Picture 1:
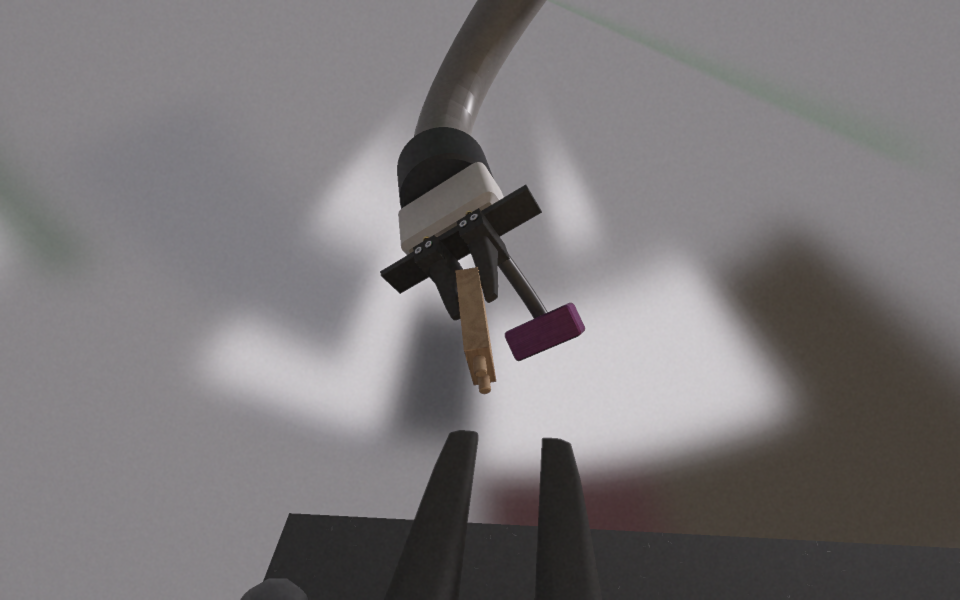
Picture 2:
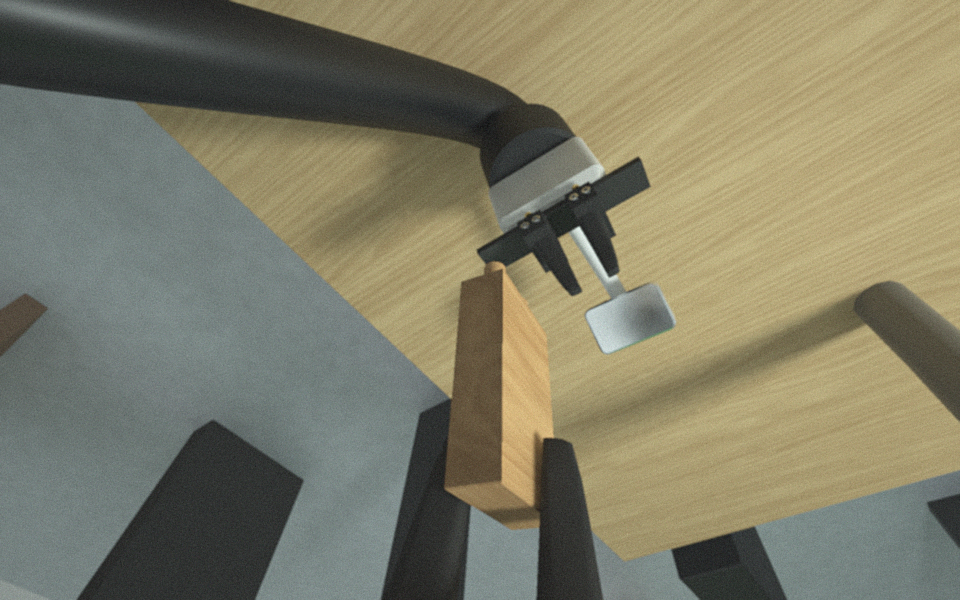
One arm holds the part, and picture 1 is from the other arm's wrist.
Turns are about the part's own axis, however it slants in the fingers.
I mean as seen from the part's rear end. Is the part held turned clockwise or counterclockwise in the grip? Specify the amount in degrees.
counterclockwise, 22 deg

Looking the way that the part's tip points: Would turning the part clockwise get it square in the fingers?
yes

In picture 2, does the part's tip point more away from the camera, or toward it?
away

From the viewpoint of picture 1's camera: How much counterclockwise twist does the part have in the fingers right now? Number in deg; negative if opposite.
-22

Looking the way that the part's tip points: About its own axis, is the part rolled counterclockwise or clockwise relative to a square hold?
counterclockwise
